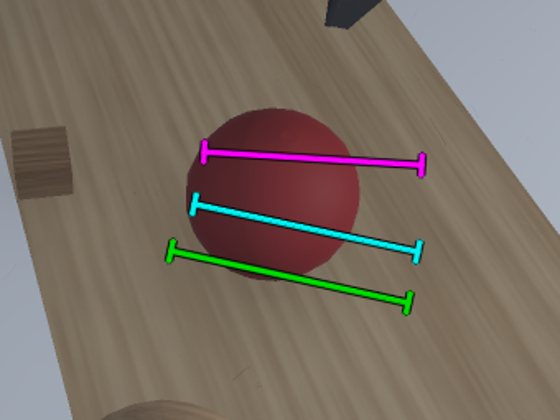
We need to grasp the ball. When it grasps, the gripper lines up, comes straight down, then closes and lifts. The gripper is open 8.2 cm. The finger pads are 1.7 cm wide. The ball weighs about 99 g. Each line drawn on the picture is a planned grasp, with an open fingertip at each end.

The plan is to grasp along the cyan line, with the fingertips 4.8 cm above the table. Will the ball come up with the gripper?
No
